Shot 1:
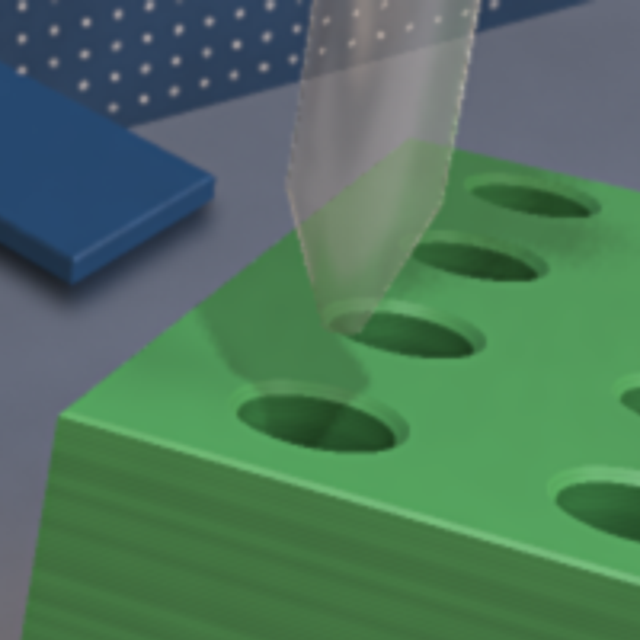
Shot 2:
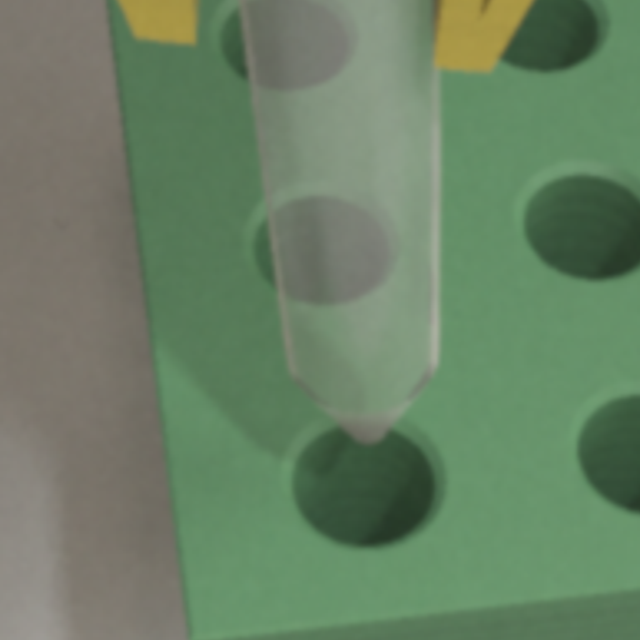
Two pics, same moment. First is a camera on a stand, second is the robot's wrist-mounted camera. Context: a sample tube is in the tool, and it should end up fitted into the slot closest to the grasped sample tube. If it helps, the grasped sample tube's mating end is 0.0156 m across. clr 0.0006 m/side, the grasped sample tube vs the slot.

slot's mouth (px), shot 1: x=318, y=415
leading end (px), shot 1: x=341, y=328
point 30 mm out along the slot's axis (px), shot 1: x=382, y=132
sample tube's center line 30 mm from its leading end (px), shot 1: x=391, y=29
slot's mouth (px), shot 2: x=363, y=478
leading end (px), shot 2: x=367, y=428
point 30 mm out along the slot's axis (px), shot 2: x=370, y=313
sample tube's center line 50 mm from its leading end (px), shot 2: x=345, y=79
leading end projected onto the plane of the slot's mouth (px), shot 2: x=365, y=476
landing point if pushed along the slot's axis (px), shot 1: x=321, y=415
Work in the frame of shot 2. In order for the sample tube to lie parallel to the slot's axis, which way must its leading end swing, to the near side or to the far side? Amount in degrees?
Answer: 0 degrees
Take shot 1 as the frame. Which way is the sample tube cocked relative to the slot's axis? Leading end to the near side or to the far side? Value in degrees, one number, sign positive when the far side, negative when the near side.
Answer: -1
